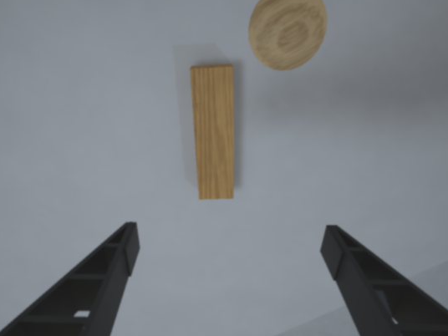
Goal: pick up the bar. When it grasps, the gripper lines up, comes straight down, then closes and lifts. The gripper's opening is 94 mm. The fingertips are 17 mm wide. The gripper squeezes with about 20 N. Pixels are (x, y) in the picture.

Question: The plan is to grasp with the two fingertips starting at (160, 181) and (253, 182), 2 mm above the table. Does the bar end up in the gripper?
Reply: Yes
